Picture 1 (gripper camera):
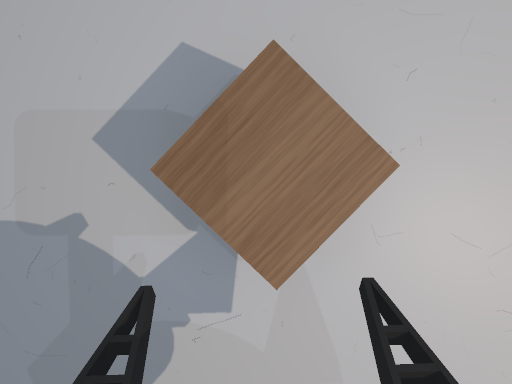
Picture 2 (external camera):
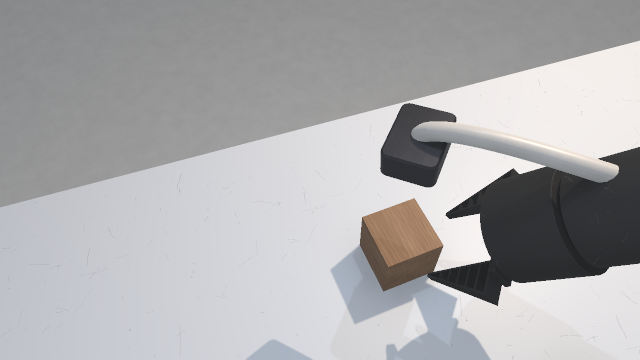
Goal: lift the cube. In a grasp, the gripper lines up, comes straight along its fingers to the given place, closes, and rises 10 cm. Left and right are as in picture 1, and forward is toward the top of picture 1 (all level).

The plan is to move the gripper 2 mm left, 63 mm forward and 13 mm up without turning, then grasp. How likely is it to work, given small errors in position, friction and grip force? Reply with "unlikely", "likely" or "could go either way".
unlikely

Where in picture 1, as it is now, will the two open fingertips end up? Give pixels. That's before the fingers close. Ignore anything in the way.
(129, 67) and (373, 59)

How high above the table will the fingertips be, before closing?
79 mm

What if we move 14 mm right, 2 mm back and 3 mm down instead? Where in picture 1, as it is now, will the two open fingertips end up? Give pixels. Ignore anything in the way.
(200, 292) and (400, 285)

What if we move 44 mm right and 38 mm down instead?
(286, 259) and (441, 254)

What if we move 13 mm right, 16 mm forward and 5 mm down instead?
(199, 234) and (399, 227)

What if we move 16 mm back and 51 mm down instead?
(184, 287) and (327, 282)
